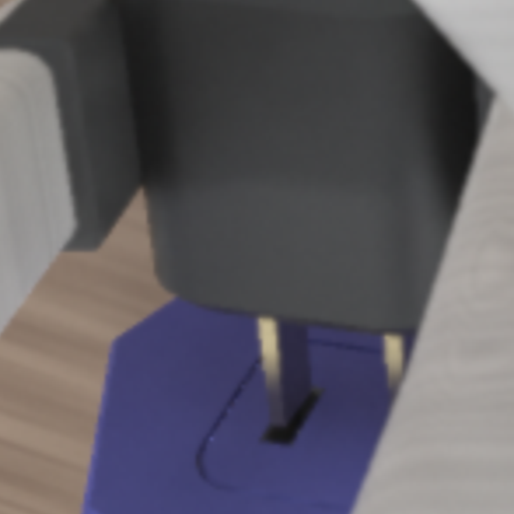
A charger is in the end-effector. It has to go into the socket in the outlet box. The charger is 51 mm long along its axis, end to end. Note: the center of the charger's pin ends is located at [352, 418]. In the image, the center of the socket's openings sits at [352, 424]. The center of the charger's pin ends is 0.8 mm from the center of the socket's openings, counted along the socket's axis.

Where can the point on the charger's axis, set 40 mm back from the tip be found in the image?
[321, 51]
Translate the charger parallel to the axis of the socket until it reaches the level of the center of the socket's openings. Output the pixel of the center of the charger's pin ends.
[353, 424]
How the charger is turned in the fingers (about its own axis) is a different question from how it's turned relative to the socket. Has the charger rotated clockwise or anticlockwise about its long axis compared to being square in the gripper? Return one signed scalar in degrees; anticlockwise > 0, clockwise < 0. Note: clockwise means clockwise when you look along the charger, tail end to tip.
-11
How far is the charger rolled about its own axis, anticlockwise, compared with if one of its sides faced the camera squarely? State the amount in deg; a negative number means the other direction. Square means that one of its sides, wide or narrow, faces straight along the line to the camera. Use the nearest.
-26
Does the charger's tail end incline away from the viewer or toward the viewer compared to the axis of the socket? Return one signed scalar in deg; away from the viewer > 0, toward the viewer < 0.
9
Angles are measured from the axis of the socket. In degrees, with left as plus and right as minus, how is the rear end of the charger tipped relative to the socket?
-3°
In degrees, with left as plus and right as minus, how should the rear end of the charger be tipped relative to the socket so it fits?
+3°
